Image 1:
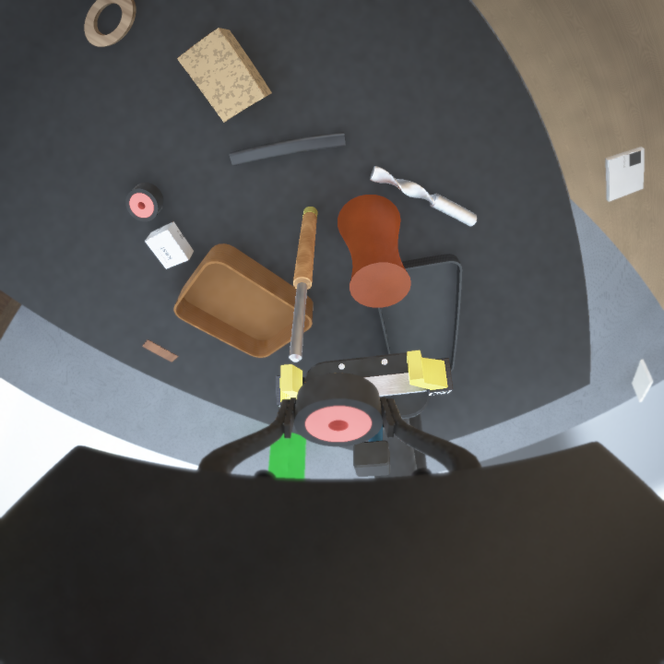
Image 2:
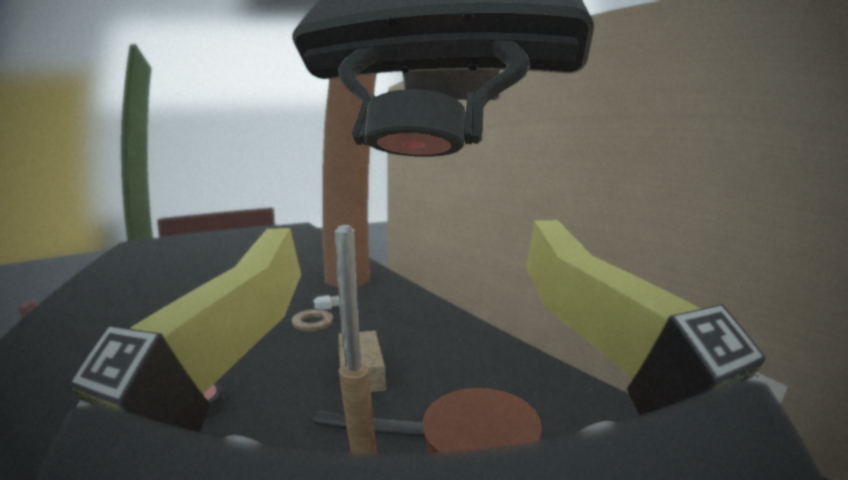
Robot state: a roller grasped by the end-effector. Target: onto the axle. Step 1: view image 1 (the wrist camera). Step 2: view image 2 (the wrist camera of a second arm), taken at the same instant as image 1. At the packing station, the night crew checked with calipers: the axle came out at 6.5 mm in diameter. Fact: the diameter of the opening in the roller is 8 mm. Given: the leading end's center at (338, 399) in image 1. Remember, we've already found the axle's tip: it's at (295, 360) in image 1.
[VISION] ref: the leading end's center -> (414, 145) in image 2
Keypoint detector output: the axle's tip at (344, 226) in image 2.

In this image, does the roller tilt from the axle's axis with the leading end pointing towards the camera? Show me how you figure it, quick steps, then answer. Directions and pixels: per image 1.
Leading end at (338, 399)
10 mm back along its center line: (338, 418)
If it were straight, that would be at (338, 421)
The difference has a component of 2.0 px towards the camera
At about 0.92 px/mm, that's 2.0 / 0.92 = 2.2 mm
Its tail end leans asin(2.2 / 10) = 13° that way, so its leading end points away from the camera
Final answer: no
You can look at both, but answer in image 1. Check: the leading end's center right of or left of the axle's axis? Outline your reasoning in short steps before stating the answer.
Leading end at (338, 399), axle at (295, 360)
Gap along the axis ≈ 27.4 mm
Pushed straight on, it lands at (337, 346)
Its miss has a component of 41.6 px right
Scale that way ≈ 2.05 px/mm
Offset = 41.6 / 2.05 = 20.3 mm
Final answer: right
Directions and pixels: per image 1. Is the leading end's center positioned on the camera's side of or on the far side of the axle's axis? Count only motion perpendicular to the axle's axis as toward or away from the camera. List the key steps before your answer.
Image 1: leading end at (338, 399), axle at (295, 360)
Image 2: leading end at (414, 145), axle at (344, 226)
Let g be the gap along the axis, d the offset away from image 1's camera, and s the offset to the right in image 1
s ≈ 20.3 mm
In image 1 it looks 14.9 mm out along the axis: 0.84 g + 0.54 d - 0.04 s = 14.9
In image 2 it looks 27.4 mm out along the axis: 0.99 g - 0.14 d - 0.08 s = 27.4
Solving: g = 27.4 mm, d = -13.5 mm
Final answer: camera's side
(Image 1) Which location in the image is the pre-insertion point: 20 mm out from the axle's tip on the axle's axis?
(292, 395)
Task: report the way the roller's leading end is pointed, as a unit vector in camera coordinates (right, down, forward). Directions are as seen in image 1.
[0.00, -0.63, 0.78]
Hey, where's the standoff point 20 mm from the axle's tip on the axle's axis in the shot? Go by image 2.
(343, 166)
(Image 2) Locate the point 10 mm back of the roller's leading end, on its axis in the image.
(415, 118)
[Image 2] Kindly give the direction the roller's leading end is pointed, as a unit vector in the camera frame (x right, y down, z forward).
[-0.05, 1.00, -0.01]
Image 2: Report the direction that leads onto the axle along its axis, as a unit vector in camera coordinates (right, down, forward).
[-0.01, 0.98, 0.21]
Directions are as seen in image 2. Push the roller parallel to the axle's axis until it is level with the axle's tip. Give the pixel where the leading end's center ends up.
(413, 222)
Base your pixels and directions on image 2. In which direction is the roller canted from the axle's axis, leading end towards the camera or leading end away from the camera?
towards
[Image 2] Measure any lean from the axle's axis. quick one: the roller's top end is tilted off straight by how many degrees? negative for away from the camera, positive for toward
-12°
